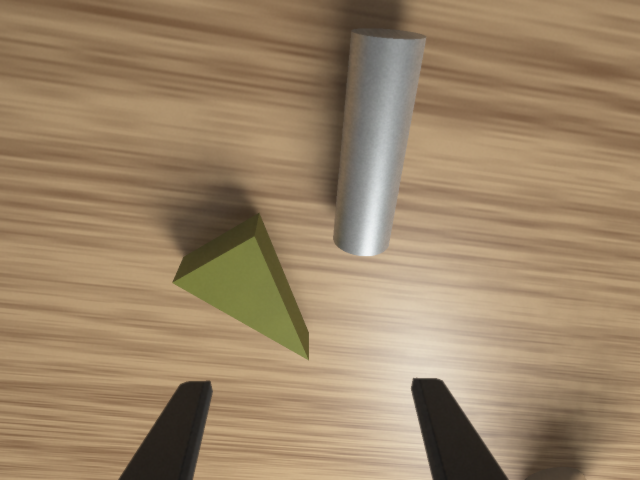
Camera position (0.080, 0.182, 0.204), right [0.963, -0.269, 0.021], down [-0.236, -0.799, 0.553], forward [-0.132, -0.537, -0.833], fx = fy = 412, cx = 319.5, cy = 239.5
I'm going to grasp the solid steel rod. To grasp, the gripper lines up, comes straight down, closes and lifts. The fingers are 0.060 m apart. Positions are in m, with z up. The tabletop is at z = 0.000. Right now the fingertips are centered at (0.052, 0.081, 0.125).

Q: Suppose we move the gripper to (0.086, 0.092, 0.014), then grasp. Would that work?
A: Yes

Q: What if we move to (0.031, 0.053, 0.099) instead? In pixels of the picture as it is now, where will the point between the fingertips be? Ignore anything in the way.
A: (282, 382)

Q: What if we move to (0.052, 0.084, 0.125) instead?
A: (310, 379)

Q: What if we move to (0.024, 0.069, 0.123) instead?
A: (240, 417)

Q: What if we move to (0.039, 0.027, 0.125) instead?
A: (321, 477)
